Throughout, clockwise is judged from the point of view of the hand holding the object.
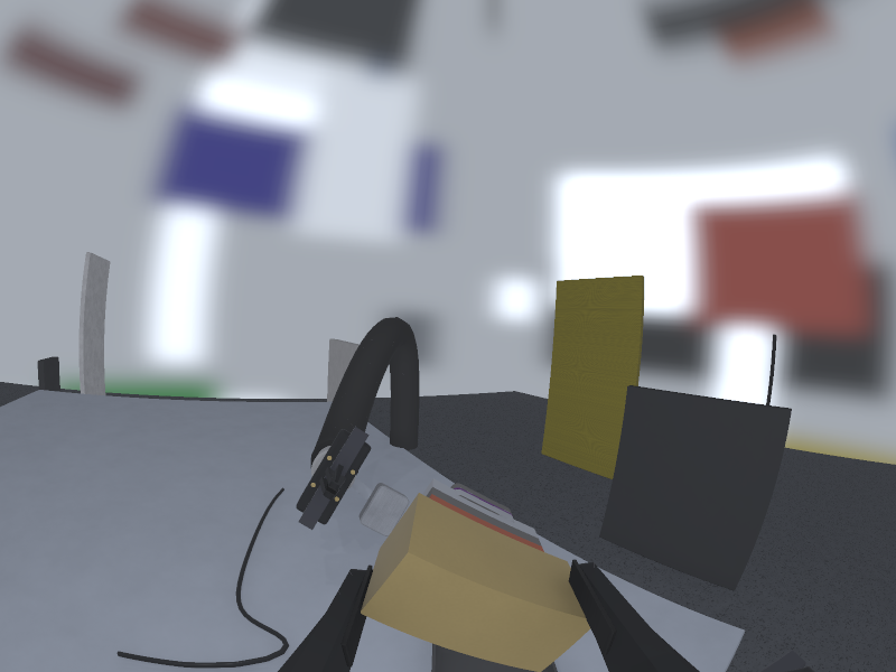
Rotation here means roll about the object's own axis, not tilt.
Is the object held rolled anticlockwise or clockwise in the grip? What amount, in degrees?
clockwise, 31°
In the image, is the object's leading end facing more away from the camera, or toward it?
away
